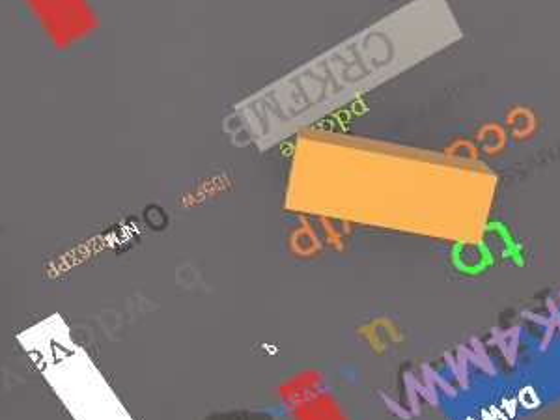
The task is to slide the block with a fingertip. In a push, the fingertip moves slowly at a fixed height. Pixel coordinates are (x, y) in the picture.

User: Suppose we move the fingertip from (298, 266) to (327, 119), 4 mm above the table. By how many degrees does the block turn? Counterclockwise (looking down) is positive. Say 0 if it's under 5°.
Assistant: -46
